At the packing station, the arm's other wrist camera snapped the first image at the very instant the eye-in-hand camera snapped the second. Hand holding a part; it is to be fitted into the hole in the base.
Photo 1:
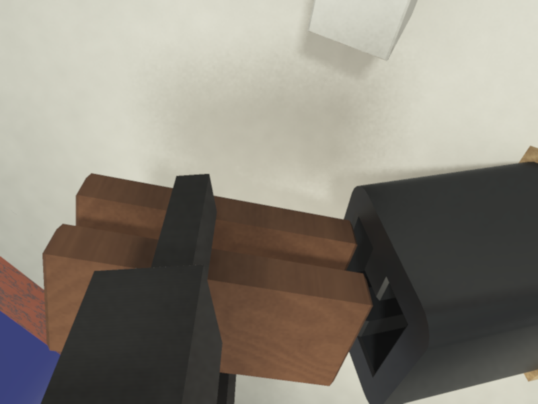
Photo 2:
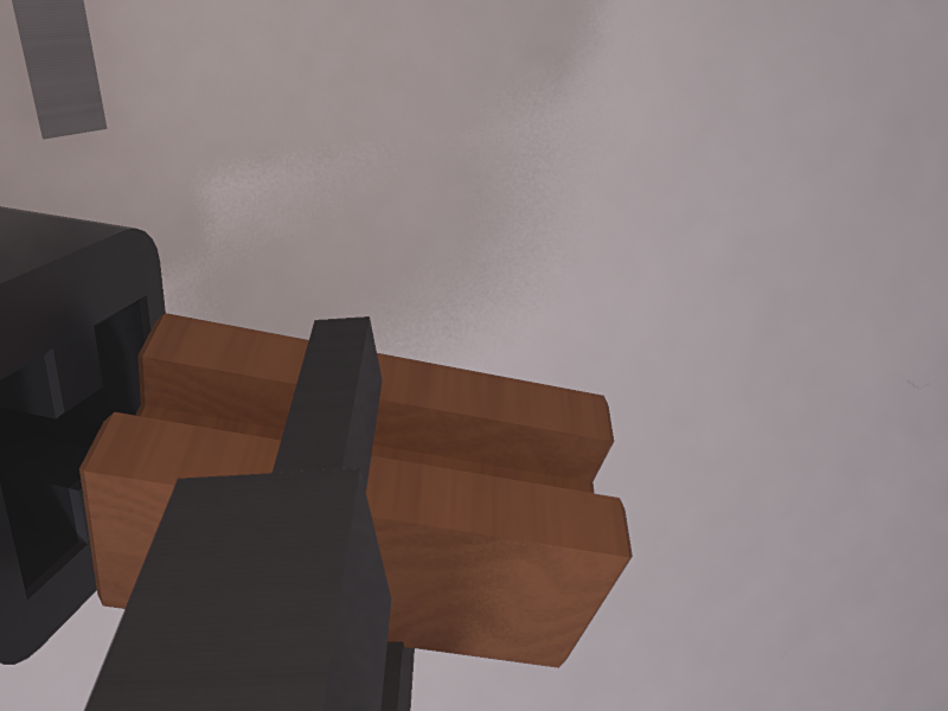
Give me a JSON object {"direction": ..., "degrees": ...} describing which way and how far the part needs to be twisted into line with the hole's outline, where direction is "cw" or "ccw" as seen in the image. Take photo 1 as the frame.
{"direction": "cw", "degrees": 14}
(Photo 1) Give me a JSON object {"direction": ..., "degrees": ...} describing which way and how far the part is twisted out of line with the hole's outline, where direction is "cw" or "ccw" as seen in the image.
{"direction": "ccw", "degrees": 14}
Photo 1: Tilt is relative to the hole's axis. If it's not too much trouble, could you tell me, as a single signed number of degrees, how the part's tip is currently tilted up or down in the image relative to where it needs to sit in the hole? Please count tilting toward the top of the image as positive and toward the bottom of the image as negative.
-19°
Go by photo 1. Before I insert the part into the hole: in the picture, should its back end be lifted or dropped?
Dropped
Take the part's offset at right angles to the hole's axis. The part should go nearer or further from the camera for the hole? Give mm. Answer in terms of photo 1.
Further, 1.6 mm.
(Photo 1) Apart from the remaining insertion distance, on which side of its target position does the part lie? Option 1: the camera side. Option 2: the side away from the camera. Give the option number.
1
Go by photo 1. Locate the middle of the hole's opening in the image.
[364, 295]
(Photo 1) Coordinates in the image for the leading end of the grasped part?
[343, 301]
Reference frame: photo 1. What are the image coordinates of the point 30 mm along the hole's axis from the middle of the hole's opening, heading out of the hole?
[273, 313]
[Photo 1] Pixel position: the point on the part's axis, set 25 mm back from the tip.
[265, 288]
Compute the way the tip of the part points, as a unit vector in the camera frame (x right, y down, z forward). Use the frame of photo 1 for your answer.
[0.97, 0.18, 0.15]
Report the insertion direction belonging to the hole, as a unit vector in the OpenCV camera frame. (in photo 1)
[0.97, -0.14, 0.21]
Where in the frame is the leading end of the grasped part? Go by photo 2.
[127, 456]
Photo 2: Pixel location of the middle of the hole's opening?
[90, 438]
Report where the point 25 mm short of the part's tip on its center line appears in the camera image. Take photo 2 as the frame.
[274, 479]
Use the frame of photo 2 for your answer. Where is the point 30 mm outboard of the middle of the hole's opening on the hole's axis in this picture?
[248, 472]
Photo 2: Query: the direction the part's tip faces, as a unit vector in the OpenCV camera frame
[-0.97, -0.19, -0.14]
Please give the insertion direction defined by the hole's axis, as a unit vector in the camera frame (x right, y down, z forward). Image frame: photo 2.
[-0.97, -0.17, 0.18]
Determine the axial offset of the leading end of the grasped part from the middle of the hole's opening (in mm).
7.7
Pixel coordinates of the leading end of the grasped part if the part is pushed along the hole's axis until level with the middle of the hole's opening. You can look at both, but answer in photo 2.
[87, 447]
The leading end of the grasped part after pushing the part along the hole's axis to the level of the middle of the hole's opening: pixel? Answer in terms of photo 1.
[366, 296]
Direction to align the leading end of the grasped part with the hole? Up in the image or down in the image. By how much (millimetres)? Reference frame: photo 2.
1.7 mm up
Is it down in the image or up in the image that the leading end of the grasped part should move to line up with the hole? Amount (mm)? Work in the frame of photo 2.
1.7 mm up
